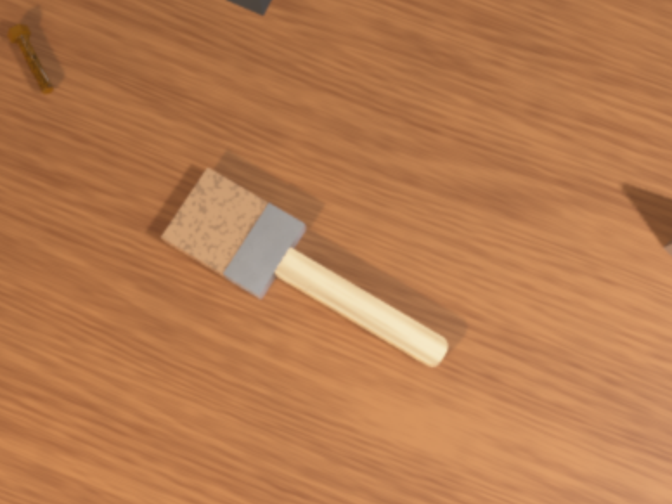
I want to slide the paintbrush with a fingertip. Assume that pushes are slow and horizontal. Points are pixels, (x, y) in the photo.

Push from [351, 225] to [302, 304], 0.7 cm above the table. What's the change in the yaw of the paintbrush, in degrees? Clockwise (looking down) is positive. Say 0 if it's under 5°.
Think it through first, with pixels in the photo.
In the photo, it goes mostly down.
The center of mass is at [283, 261].
The push's line passes right of the center of mass.
Pushing down, right of the center of mass, turns it clockwise.
Answer: 24
